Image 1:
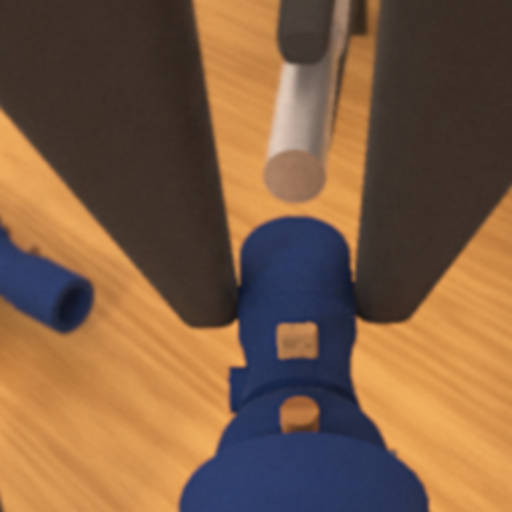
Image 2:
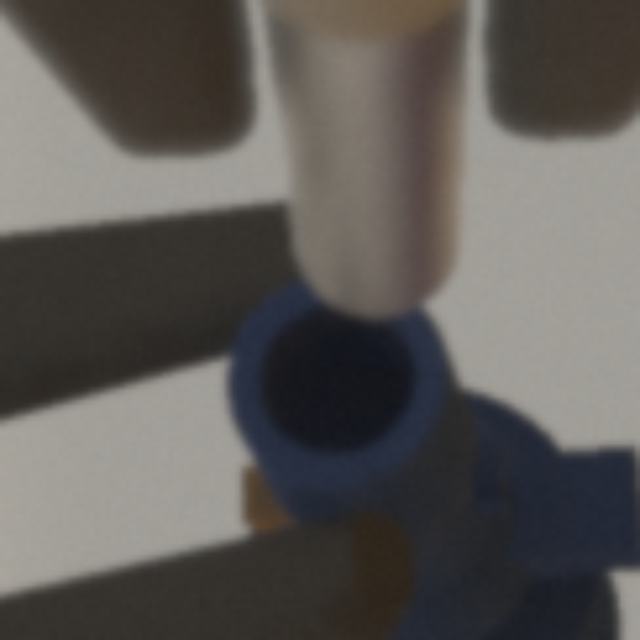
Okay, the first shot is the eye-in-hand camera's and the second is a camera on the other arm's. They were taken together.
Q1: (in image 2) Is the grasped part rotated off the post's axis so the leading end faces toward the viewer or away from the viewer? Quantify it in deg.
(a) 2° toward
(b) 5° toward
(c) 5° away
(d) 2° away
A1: c
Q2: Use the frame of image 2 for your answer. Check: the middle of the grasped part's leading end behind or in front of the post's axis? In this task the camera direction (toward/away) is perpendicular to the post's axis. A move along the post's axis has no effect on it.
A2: In front
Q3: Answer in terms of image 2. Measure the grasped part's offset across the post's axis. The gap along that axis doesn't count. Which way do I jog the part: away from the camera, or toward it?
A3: away
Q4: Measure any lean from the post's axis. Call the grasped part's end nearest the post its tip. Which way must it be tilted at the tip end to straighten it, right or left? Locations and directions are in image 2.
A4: right
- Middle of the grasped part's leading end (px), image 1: (294, 256)
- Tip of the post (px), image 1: (294, 177)
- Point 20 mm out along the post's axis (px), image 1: (281, 270)
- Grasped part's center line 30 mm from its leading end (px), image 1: (301, 476)
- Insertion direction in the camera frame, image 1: [0.15, -0.56, 0.81]
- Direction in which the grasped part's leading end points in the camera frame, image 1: [0.05, -0.66, 0.75]
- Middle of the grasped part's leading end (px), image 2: (337, 378)
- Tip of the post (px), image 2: (377, 236)
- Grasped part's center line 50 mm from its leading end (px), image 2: (452, 617)
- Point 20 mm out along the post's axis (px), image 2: (382, 343)
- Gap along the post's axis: 20.9 mm
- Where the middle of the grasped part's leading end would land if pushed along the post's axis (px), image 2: (325, 270)
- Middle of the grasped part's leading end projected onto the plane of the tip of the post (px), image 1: (306, 159)
